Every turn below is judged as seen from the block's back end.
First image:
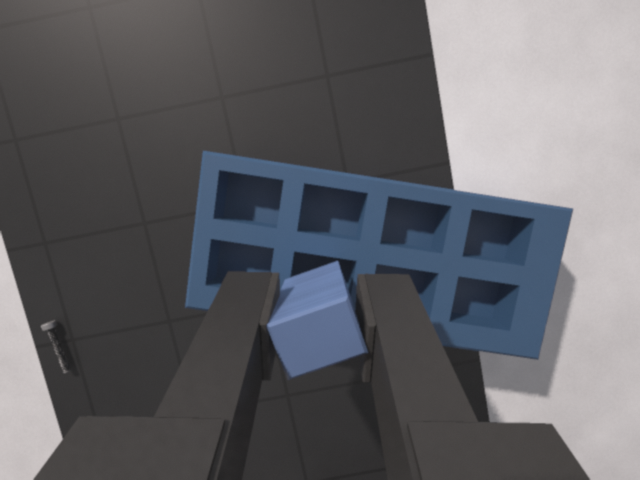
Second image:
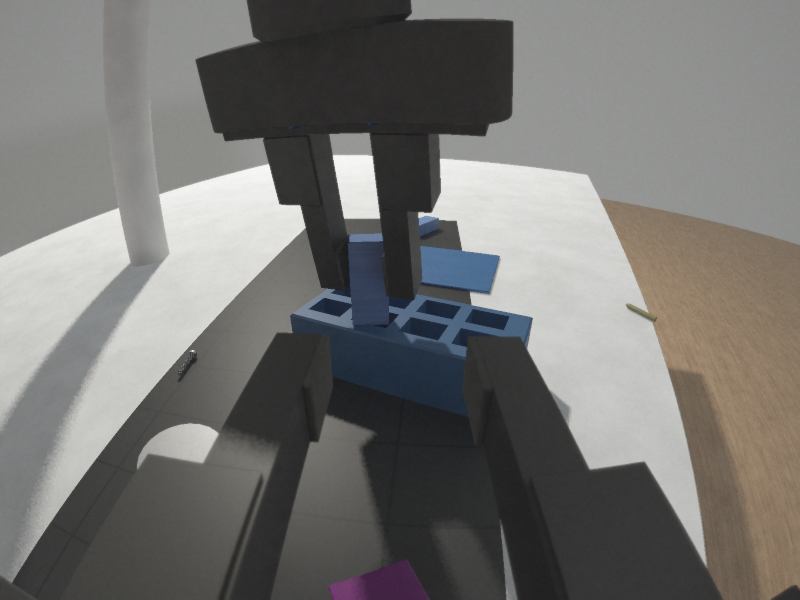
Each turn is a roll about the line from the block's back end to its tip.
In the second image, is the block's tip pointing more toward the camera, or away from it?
away

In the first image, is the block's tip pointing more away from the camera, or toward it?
away

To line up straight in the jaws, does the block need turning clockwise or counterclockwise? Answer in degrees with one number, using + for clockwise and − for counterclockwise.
21
